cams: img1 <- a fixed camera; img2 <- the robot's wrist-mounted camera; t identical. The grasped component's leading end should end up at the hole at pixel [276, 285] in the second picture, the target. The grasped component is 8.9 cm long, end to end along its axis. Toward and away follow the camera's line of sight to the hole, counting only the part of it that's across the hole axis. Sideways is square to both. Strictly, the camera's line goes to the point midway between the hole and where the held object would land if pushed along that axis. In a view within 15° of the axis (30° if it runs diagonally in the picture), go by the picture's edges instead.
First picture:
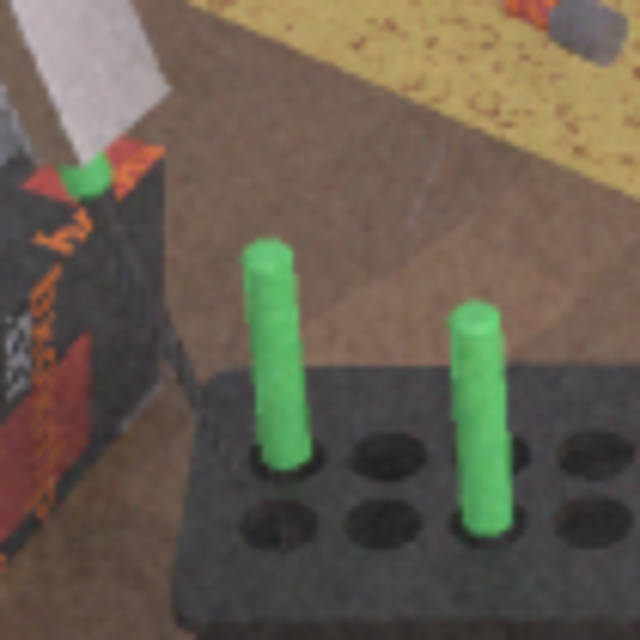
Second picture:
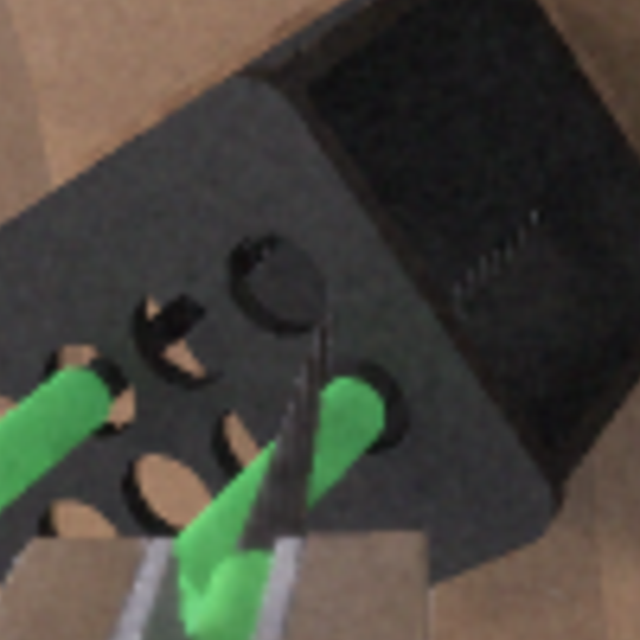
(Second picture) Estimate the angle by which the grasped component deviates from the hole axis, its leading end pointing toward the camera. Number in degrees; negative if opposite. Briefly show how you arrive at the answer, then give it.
Leading end at [329, 318]
50 mm back along its center line: [260, 580]
If it were straight, that would be at [35, 594]
The difference has a component of 138.2 px toward the camera
At about 9.07 px/mm, that's 138.2 / 9.07 = 15.2 mm
Its rear end leans asin(15.2 / 50) = 18° that way, so its leading end points away from the camera
So: -18

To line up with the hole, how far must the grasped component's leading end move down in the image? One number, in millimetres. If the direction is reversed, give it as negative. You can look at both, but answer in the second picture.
-6.1

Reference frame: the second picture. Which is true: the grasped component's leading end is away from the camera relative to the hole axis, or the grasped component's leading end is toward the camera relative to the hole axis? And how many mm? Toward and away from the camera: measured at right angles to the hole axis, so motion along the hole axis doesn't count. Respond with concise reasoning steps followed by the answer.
The second picture: leading end at [329, 318], hole at [276, 285]
The first picture: leading end at [238, 484], hole at [278, 525]
Let g be the gap along the axis, d the offset away from the second picture's camera, and s the offset downward in the second picture
s ≈ 6.1 mm
In the second picture it looks -1.8 mm out along the axis: 0.63 g + 0.77 d - 0.02 s = -1.8
In the first picture it looks -5.2 mm across the axis (right is positive): 1.0 d - 0.04 s = -5.2
Solving: g = 3.4 mm, d = -5.0 mm
So: Toward, 5.0 mm
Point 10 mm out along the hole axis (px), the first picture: [273, 471]
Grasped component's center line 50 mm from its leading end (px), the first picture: [96, 193]
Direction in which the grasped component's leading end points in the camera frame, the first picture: [0.39, 0.85, 0.35]
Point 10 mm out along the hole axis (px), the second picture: [226, 328]
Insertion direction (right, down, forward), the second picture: [0.34, -0.41, 0.84]
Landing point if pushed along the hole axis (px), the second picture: [345, 303]
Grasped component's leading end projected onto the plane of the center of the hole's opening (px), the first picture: [240, 502]

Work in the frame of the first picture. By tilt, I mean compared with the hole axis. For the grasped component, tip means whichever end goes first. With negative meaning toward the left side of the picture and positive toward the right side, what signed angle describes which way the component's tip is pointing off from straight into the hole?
+18°

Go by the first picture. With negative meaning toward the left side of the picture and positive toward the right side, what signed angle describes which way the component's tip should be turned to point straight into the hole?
-18°

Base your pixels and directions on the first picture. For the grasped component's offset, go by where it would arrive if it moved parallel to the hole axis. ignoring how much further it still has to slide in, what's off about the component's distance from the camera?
it's too far

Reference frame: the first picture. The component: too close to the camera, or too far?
Too far
